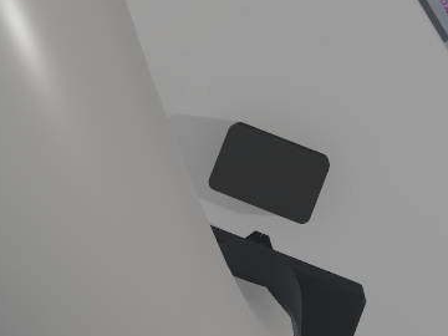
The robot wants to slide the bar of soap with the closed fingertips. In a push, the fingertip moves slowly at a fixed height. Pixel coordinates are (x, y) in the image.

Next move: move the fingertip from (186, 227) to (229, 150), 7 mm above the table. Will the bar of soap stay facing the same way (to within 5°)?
No.
